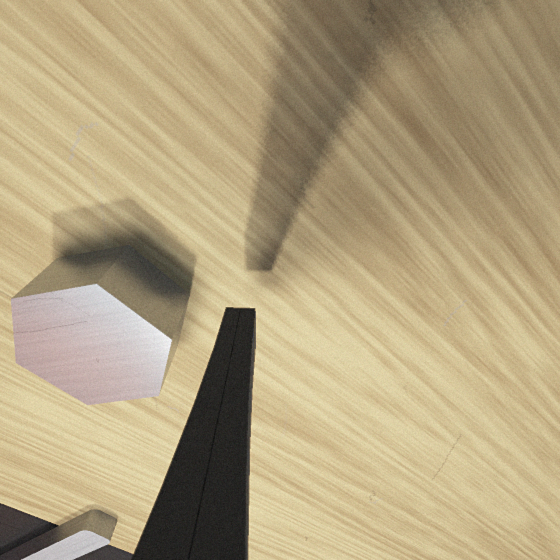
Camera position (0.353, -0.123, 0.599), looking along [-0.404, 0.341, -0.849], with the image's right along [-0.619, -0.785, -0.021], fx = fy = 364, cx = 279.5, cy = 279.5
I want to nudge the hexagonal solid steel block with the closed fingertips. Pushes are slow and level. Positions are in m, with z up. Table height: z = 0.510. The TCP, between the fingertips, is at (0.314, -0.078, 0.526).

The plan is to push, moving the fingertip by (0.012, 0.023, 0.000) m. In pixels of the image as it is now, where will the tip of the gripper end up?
(145, 334)

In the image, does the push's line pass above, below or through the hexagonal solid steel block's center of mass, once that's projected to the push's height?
Through it

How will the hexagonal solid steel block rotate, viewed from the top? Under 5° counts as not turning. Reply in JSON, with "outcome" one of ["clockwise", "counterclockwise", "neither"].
{"outcome": "neither"}

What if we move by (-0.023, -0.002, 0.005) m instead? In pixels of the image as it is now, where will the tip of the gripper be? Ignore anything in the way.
(301, 383)

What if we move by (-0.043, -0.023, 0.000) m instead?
(403, 378)
